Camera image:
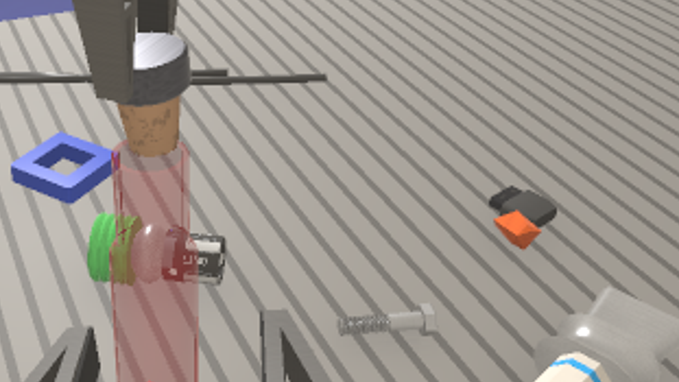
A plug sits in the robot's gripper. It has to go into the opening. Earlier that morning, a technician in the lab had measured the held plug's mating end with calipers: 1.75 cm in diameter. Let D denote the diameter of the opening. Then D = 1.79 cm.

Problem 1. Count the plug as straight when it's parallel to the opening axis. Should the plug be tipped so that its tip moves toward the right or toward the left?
Its tip should move toward the left.
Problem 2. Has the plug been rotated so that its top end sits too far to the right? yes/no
no
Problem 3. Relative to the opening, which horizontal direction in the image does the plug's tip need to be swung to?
Left
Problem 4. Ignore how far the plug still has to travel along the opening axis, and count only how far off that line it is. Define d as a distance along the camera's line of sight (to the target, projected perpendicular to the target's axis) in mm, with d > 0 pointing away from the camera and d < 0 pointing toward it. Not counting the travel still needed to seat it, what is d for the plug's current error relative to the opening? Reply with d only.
2.8
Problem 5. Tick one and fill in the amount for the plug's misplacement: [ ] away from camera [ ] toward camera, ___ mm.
Away from camera, 2.8 mm
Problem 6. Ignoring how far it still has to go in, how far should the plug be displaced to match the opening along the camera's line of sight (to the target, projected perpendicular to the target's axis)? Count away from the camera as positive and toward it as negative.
-2.8 mm
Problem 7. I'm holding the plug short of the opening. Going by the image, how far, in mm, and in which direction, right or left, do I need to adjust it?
1.2 mm, left
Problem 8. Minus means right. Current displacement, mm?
-1.2 mm
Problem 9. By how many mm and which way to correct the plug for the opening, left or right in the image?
1.2 mm left
